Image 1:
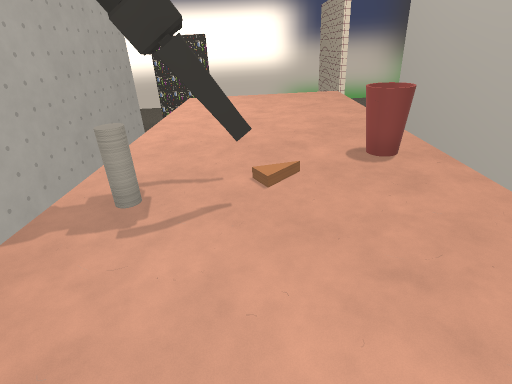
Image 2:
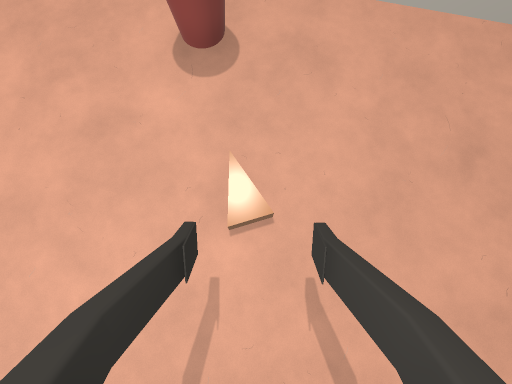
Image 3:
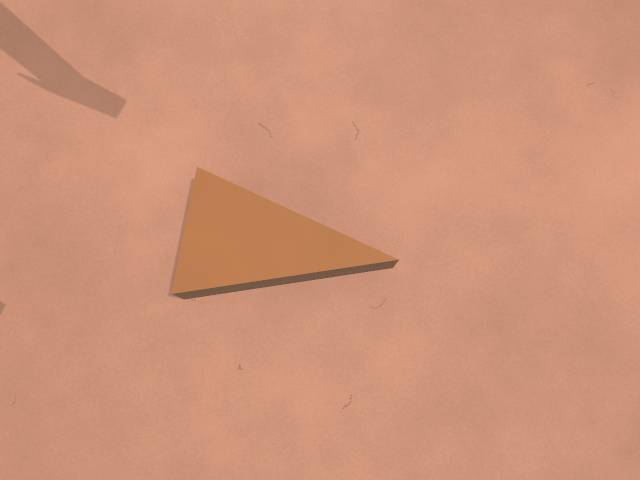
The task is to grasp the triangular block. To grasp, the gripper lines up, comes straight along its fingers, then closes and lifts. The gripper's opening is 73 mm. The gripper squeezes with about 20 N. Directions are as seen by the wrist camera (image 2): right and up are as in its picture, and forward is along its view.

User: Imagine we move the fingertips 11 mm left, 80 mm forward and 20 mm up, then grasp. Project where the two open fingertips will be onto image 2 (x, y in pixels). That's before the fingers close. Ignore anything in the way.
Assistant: [203, 202] and [283, 202]

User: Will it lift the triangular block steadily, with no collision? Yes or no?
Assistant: Yes
